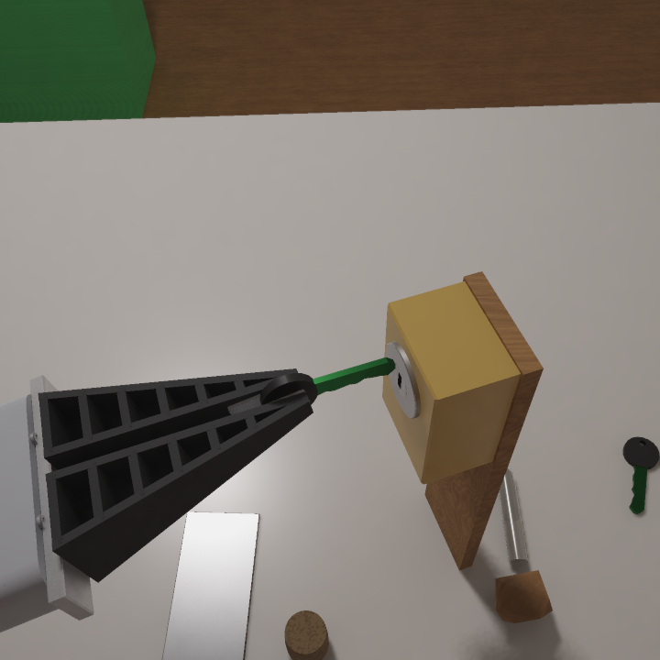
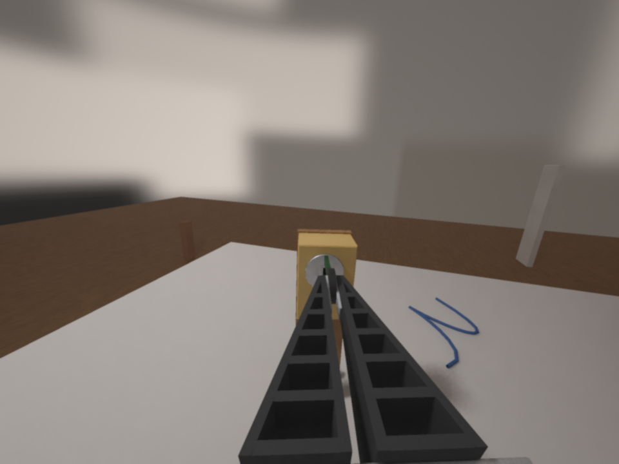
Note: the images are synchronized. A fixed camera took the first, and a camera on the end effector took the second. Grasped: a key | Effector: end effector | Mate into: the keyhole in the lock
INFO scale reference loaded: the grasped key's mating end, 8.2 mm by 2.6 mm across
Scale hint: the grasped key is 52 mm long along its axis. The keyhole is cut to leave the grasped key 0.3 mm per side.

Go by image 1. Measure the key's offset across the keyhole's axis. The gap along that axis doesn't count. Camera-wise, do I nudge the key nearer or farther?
farther
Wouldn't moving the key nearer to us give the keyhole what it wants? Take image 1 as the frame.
No
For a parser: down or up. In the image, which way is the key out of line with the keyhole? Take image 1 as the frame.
up
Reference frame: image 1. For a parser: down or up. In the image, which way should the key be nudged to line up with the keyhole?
down
